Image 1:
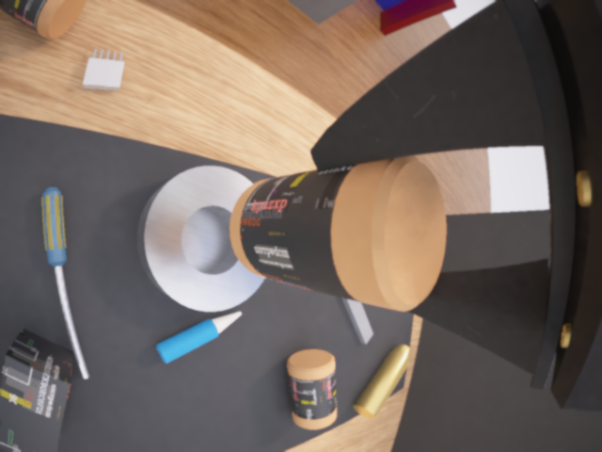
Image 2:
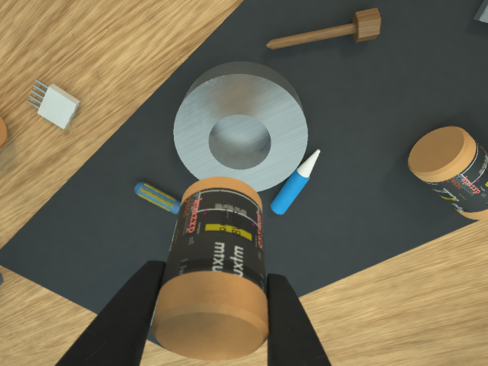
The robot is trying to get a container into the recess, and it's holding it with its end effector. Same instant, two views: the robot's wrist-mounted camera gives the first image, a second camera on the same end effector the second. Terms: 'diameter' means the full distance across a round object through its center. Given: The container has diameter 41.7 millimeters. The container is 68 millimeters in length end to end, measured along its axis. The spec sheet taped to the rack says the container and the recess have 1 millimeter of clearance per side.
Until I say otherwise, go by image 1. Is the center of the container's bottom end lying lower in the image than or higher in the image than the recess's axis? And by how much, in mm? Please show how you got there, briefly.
Leading end at [271, 228], recess at [214, 240]
Gap along the axis ≈ 66.0 mm
Pushed straight in, it lands at [209, 232]
Its miss has a component of 8.0 px up in the image
Scale that way ≈ 1.61 px/mm
Offset = 8.0 / 1.61 = 5.0 mm
Final answer: 5.0 mm higher

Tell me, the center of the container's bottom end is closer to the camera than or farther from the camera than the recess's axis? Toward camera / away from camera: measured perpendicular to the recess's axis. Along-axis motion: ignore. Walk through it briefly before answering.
Image 1: leading end at [271, 228], recess at [214, 240]
Image 2: leading end at [222, 205], recess at [239, 143]
Let g be the gap along the axis, d the offset away from image 1's camera, and s the offset downward in image 1
s ≈ -5.0 mm
In image 1 it looks 24.2 mm out along the axis: 0.42 g + 0.91 d + 0.03 s = 24.2
In image 2 it looks 32.6 mm out along the axis: 0.5 g - 0.71 d + 0.5 s = 32.6
Solving: g = 65.4 mm, d = -3.4 mm
Final answer: Closer

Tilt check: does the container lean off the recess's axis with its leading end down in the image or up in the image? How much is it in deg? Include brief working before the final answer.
Leading end at [271, 228]
50 mm back along its center line: [368, 231]
If it were straight, that would be at [369, 222]
The difference has a component of 8.7 px down in the image
At about 3.34 px/mm, that's 8.7 / 3.34 = 2.6 mm
Its tail end leans asin(2.6 / 50) = 3° that way, so its leading end points up in the image
Final answer: 3° up
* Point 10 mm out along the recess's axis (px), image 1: [221, 240]
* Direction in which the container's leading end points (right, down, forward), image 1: [-0.65, -0.03, 0.76]
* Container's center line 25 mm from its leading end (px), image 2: [218, 242]
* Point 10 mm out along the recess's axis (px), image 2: [238, 151]
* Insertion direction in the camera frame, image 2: [0.05, -0.60, 0.80]
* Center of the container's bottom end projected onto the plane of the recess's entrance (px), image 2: [231, 142]
